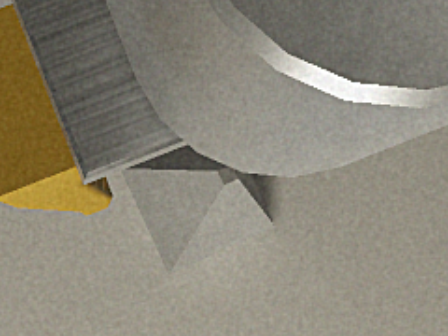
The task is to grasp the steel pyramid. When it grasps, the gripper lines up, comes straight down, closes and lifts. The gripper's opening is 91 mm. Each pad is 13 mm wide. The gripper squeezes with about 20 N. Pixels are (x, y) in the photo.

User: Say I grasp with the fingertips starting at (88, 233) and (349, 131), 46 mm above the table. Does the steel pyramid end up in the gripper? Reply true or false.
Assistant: true
